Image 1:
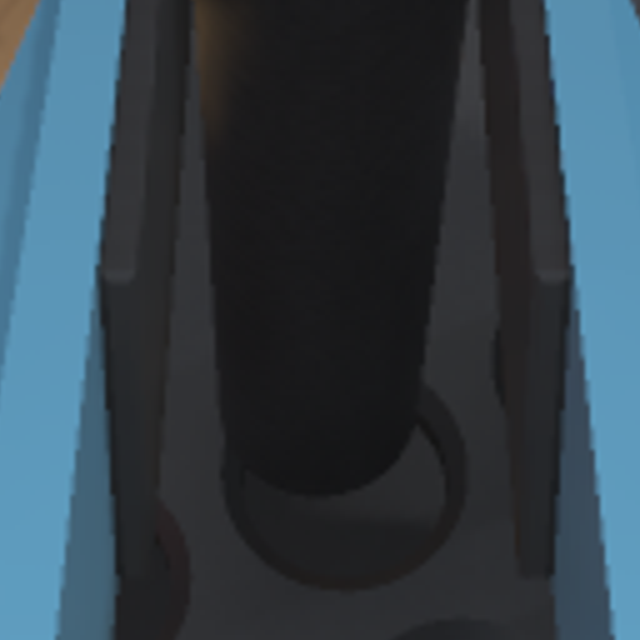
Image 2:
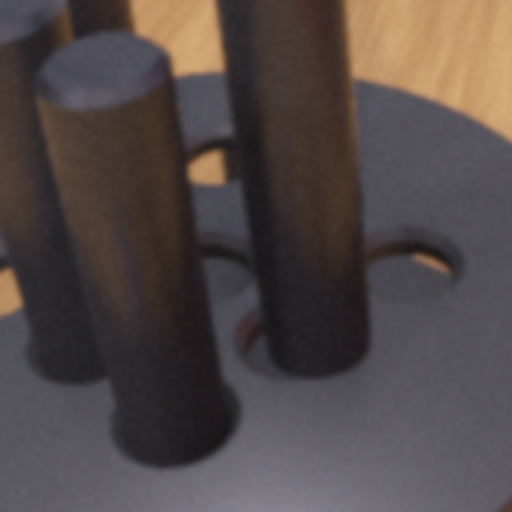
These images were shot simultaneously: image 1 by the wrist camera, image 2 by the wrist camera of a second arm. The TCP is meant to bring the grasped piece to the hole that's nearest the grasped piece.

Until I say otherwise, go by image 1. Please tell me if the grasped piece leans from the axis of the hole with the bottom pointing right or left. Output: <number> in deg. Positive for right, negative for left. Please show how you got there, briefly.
Bottom at [318, 405]
50 mm back along its center line: [328, 81]
If it were straight, that would be at [313, 50]
The difference has a component of 15.2 px right
At about 19.41 px/mm, that's 15.2 / 19.41 = 0.8 mm
Its top leans asin(0.8 / 50) = 1° that way, so its bottom points left
=> -1

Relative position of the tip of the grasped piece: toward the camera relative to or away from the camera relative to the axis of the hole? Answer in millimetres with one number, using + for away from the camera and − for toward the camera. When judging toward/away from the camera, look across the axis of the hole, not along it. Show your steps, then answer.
Image 1: bottom at [318, 405], hole at [344, 470]
Image 2: bottom at [320, 349], hole at [296, 335]
Let g be the gap along the axis, d the offset away from image 1's camera, and s the offset to the right in image 1
s ≈ -1.7 mm
In image 1 it looks 4.2 mm out along the axis: 0.34 g + 0.94 d + 0.01 s = 4.2
In image 2 it looks -2.0 mm out along the axis: 0.73 g - 0.66 d - 0.18 s = -2.0
Solving: g = 0.7 mm, d = 4.2 mm
=> 4.2

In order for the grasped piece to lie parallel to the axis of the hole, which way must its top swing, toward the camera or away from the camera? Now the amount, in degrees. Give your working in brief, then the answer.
If it were straight, the grasped piece would be seen about 21° from end-on
It's seen about 19° from end-on
Its top leans 21 - 19 = 2° toward the camera, so its bottom points away from the camera
=> Away, 2°
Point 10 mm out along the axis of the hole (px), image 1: [345, 415]
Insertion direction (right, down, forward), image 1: [0.00, 0.51, 0.86]
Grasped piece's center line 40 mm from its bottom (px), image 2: [287, 65]
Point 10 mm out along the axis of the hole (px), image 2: [290, 276]
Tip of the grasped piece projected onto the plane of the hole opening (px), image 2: [320, 353]
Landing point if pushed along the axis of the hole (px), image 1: [318, 409]

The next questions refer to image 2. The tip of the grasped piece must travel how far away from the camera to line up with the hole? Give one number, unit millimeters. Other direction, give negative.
3.6

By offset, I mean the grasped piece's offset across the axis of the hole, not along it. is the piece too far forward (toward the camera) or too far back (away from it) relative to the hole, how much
too far forward, 3.6 mm

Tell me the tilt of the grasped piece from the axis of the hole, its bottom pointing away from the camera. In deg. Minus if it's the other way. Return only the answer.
-2

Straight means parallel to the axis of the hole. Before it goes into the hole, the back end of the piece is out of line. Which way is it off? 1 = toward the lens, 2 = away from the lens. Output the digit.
2
